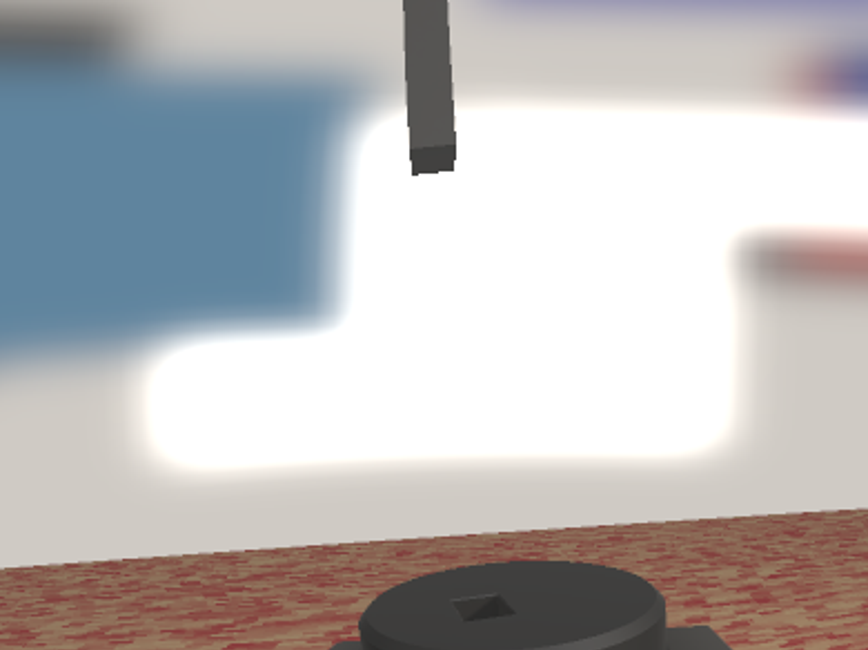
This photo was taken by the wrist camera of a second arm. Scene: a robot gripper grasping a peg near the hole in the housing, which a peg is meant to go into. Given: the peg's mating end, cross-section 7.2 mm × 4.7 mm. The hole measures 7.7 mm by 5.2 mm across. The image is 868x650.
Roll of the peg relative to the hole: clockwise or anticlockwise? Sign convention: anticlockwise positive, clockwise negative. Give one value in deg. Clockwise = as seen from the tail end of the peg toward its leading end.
-8.9

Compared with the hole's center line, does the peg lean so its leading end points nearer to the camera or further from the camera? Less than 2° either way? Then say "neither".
nearer

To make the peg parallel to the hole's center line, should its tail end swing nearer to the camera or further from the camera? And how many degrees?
8.7° nearer

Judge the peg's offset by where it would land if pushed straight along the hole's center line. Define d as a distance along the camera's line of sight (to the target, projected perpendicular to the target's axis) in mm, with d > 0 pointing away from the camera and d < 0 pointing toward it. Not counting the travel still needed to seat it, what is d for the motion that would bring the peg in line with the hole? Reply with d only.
-2.7

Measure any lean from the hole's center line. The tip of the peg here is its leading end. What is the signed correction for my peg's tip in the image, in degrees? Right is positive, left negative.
-4.6°
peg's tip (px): [433, 160]
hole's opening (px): [481, 606]
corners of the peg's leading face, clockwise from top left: [409, 149], [456, 144], [455, 171], [411, 176]
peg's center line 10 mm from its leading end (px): [427, 78]
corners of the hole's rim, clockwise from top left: [451, 600], [497, 593], [514, 613], [464, 621]
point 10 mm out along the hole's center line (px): [474, 512]
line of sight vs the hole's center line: 72.4°
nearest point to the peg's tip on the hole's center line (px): [464, 152]
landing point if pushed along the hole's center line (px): [451, 601]
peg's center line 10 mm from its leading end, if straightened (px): [435, 72]
